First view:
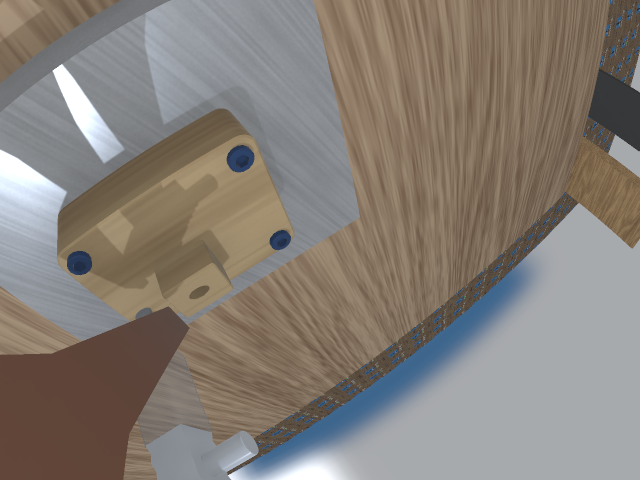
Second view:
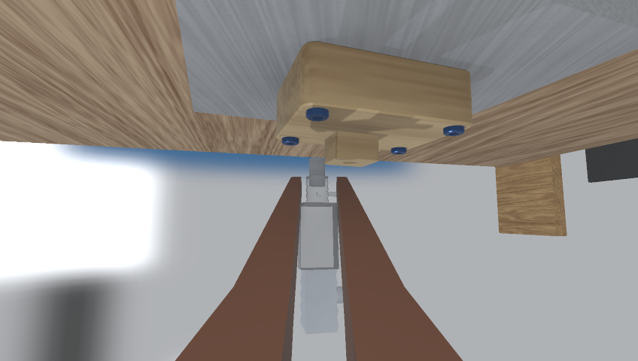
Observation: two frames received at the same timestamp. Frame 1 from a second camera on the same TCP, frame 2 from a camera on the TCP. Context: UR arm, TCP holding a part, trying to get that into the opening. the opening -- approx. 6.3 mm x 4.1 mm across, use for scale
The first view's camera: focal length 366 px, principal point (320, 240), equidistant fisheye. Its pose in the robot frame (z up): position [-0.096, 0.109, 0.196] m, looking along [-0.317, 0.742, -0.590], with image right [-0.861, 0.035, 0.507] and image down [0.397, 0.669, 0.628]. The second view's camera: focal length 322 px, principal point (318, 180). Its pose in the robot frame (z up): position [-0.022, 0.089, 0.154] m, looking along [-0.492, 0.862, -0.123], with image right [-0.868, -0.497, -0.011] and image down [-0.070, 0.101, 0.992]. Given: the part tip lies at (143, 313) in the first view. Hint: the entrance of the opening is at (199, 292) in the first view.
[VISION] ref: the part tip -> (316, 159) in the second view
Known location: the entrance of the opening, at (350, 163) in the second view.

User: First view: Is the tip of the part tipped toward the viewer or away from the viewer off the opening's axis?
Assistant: away
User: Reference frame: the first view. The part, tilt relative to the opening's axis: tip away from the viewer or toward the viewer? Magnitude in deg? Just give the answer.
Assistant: away, 5°
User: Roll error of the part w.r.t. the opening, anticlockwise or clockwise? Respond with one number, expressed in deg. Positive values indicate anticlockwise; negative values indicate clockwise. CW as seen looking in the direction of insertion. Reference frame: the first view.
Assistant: 7
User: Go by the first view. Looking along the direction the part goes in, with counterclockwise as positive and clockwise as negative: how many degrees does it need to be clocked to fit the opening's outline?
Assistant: -7°
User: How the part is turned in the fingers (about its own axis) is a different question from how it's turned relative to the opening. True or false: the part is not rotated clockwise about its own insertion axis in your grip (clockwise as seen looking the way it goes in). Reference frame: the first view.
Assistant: False
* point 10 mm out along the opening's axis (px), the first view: (211, 320)
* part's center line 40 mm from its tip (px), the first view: (183, 452)
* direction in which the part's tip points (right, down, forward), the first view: [-0.48, -0.58, 0.66]
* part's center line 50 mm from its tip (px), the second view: (318, 311)
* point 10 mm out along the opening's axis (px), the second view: (350, 189)
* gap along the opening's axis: 0.6 mm
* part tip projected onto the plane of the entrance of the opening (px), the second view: (316, 157)
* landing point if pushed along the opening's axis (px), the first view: (142, 311)
